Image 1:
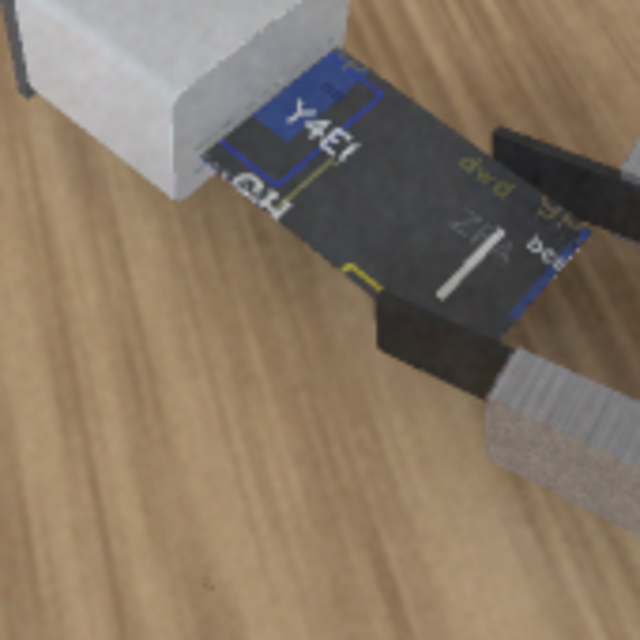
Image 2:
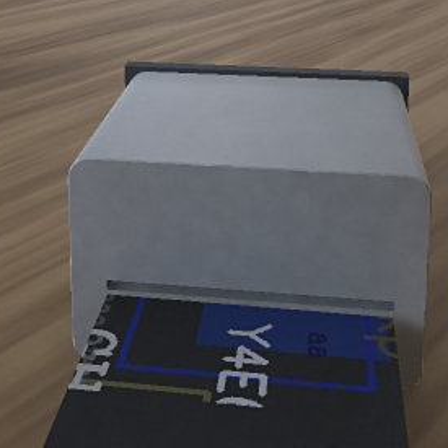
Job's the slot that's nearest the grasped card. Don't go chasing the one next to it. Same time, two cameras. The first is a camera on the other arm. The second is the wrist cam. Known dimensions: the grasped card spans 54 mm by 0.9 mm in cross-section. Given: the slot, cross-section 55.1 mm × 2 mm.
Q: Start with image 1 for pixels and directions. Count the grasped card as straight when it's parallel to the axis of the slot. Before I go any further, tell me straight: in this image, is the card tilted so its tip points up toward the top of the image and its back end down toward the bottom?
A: Yes
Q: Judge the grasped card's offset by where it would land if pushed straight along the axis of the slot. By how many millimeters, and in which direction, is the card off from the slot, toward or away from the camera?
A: 1 mm away from the camera
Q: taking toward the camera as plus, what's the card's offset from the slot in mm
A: -1 mm
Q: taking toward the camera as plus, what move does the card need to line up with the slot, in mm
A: +1 mm
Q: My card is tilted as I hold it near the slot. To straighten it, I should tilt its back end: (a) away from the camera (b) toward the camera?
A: b
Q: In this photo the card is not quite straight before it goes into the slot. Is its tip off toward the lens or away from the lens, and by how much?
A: Toward the lens, 2°
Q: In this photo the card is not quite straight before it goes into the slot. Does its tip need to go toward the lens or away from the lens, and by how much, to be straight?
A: Away from the lens, 2°
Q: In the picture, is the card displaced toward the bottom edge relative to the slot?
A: Yes
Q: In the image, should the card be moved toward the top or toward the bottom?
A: Top
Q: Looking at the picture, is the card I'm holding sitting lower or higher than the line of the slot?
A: lower
